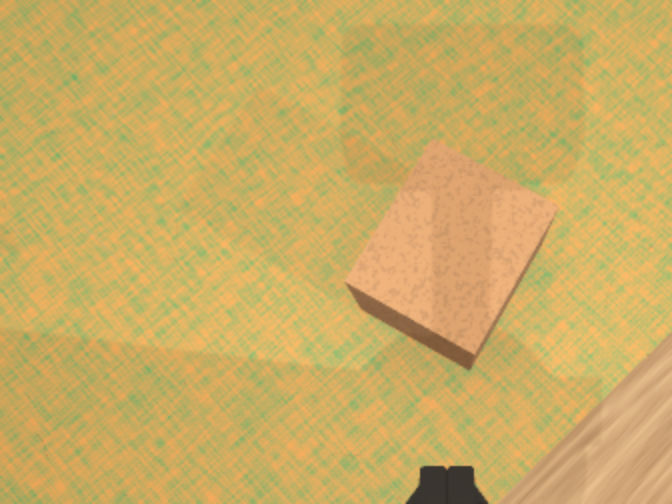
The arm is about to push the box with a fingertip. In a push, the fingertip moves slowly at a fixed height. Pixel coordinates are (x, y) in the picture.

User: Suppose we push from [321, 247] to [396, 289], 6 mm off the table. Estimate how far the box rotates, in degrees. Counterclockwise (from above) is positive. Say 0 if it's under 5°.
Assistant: 36
